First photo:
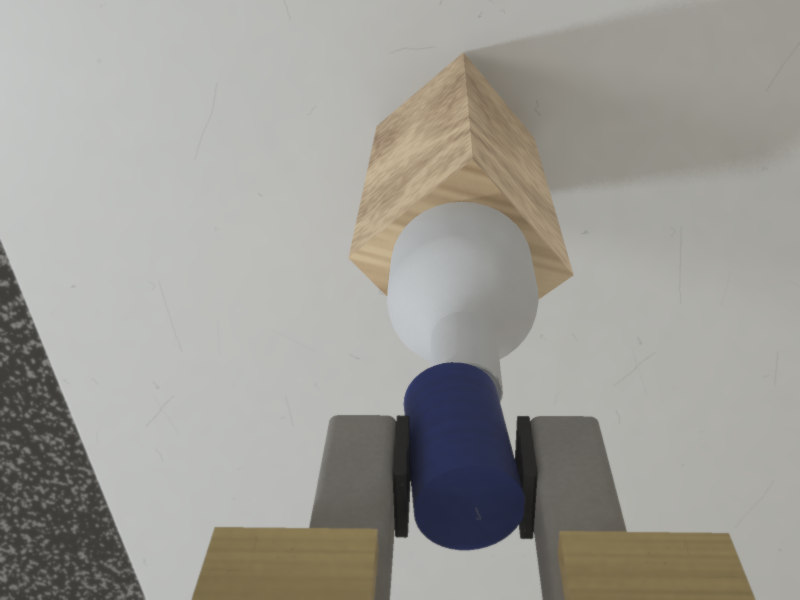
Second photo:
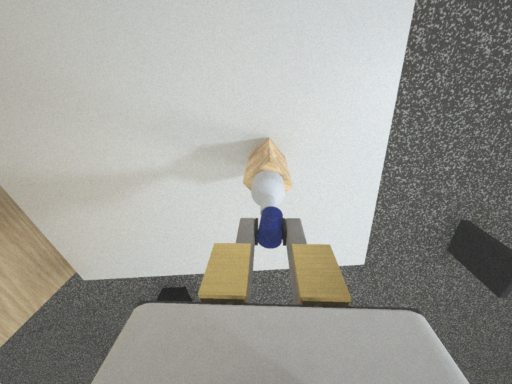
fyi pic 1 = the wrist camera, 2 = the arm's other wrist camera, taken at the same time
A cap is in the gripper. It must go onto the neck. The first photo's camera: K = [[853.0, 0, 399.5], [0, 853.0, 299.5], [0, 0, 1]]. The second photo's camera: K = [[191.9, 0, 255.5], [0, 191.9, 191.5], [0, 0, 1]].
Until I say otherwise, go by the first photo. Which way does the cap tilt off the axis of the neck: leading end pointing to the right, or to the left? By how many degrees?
left, 5°
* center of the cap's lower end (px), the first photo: [450, 400]
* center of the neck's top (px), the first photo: [466, 394]
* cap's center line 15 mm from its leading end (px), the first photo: [460, 456]
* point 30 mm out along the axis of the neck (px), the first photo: [471, 515]
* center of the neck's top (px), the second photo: [268, 213]
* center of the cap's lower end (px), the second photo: [272, 215]
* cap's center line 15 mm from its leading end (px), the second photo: [270, 227]
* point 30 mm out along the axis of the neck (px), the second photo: [269, 240]
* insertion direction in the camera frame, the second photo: [0.04, -0.49, 0.87]
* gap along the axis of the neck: 2 mm
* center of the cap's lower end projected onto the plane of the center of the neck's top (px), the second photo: [271, 213]
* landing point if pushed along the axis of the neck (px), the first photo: [450, 393]
